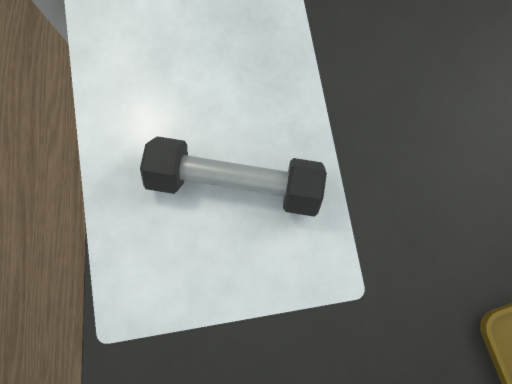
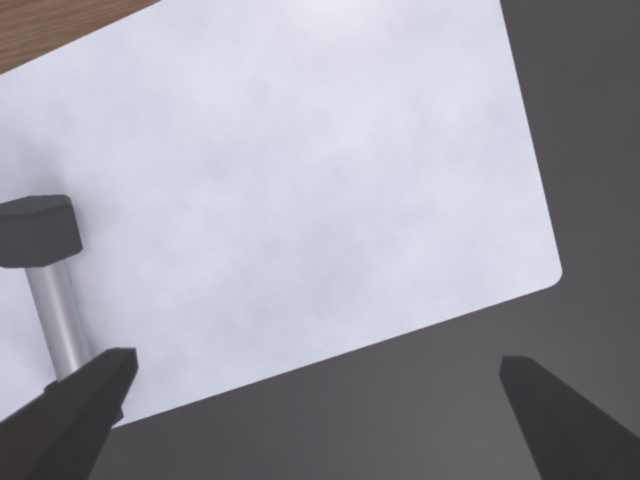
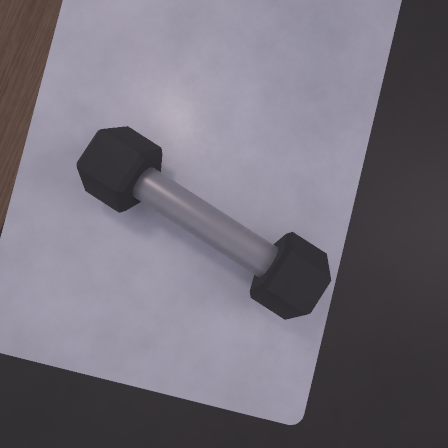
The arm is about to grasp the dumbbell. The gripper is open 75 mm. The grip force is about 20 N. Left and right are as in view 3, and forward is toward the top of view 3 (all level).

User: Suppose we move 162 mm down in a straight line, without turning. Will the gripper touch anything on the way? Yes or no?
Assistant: No
